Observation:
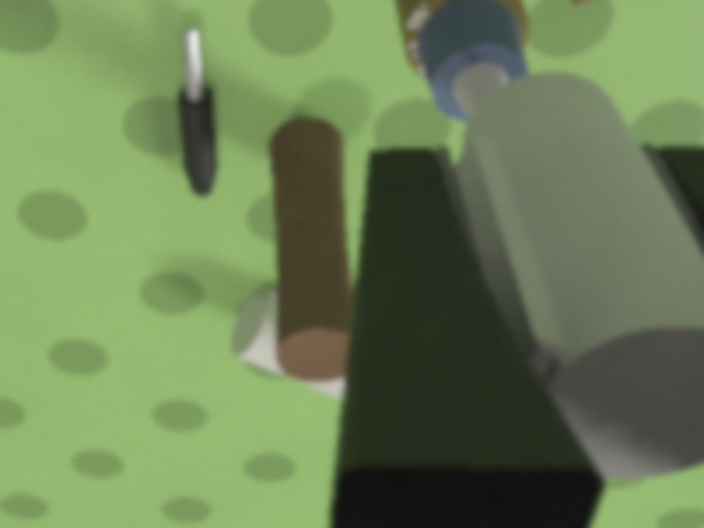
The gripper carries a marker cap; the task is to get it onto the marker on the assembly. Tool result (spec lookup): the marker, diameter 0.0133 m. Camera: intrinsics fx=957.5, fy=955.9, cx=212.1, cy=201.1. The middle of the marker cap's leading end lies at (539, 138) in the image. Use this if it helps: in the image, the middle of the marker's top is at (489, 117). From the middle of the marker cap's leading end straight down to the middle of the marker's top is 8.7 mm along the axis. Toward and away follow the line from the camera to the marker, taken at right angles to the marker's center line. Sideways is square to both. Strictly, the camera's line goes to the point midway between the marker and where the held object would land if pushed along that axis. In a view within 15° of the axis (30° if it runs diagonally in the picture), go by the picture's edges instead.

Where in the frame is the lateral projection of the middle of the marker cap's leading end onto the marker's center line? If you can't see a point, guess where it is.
(503, 165)
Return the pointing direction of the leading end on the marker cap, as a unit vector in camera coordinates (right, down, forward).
[0.05, -0.58, 0.81]
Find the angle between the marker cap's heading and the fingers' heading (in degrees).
3
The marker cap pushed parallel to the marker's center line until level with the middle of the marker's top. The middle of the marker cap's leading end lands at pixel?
(523, 91)
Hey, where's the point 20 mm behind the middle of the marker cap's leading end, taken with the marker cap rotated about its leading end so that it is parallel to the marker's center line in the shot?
(584, 271)
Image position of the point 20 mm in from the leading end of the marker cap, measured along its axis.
(586, 250)
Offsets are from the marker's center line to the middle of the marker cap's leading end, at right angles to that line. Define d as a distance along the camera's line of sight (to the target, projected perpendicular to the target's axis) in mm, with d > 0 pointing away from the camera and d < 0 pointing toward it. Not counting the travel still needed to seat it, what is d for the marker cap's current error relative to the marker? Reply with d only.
-2
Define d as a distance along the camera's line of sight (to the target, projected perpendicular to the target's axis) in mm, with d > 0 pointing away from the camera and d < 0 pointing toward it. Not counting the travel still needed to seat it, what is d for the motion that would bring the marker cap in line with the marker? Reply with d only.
2
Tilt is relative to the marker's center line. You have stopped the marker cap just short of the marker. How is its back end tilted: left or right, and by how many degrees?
Right, 2°
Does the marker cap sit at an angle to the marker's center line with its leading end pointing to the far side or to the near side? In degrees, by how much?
7° to the far side
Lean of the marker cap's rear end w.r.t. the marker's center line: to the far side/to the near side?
near side
